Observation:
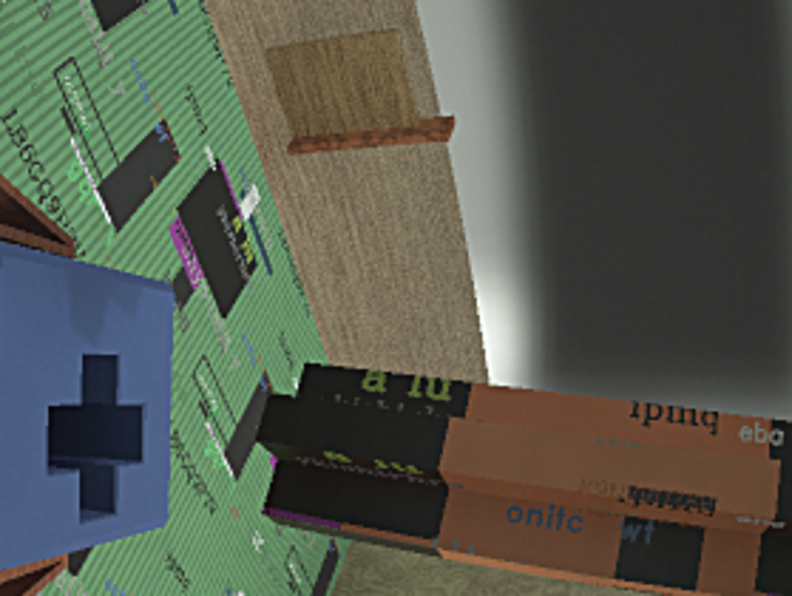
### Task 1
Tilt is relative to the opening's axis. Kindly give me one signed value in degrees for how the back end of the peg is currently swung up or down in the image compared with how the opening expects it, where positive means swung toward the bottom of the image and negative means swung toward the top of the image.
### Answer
+6°

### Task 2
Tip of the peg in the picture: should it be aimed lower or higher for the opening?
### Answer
lower

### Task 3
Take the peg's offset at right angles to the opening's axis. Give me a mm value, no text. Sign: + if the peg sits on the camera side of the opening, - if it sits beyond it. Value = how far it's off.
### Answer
-2.3

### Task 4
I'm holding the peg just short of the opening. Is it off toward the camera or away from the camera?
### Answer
It's off away from the camera.

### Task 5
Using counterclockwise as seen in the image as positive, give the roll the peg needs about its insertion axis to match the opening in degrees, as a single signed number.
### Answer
22

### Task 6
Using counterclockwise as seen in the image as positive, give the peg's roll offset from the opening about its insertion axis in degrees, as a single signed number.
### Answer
-22

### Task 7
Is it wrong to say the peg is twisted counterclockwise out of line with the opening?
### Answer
Yes

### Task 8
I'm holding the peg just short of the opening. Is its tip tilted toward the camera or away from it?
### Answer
Away from the camera.
